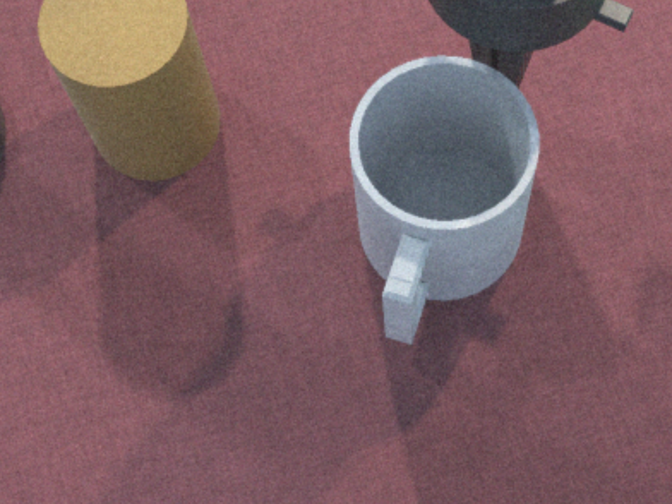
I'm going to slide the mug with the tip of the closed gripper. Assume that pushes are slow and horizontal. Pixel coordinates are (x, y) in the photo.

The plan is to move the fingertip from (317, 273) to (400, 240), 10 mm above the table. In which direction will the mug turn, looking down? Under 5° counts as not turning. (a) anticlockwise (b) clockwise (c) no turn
c
